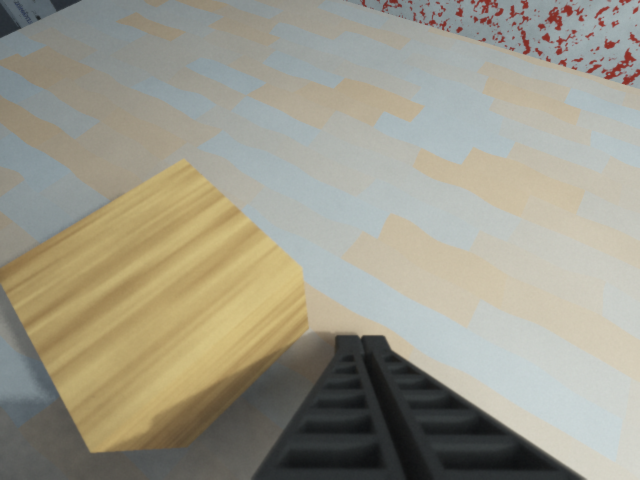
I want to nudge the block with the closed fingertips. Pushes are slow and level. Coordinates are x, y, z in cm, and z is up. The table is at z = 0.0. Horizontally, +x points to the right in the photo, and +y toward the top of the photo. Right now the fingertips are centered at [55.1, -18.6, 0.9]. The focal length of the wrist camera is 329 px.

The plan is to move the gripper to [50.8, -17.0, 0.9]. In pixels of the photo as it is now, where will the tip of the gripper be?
[258, 315]

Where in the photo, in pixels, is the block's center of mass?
[185, 306]

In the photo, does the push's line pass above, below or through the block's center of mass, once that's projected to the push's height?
Above it

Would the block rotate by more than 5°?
Yes

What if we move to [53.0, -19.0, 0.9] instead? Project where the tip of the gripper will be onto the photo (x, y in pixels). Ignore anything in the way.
[308, 363]
